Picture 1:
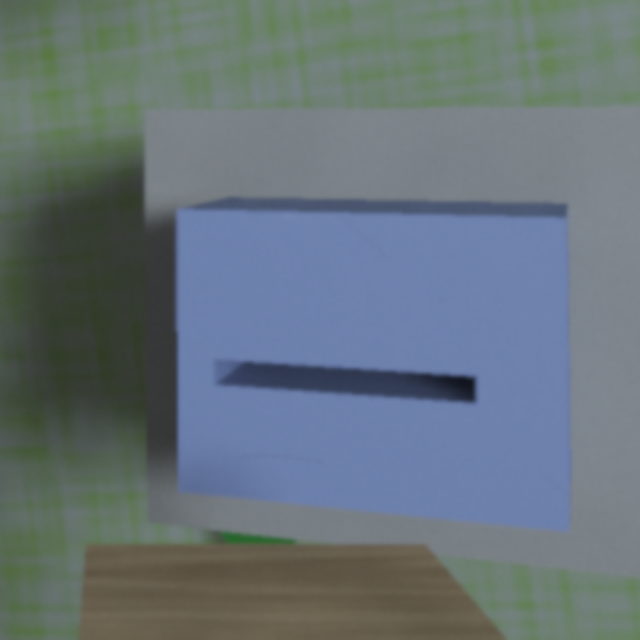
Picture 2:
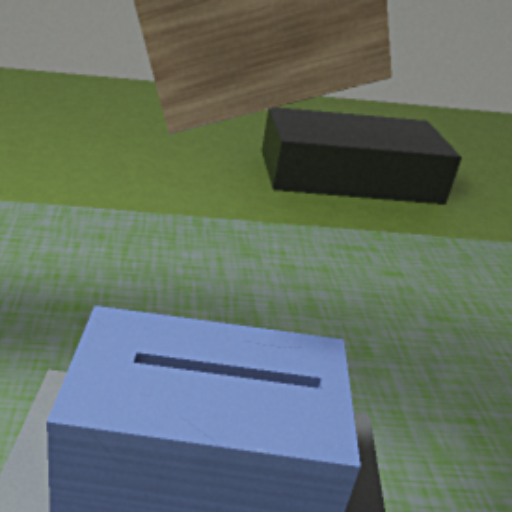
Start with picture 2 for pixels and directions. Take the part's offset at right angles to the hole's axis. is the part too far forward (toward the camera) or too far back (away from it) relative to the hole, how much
too far back, 10.7 mm

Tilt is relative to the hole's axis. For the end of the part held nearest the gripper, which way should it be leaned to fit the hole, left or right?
right

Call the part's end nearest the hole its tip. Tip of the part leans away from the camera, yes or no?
Yes
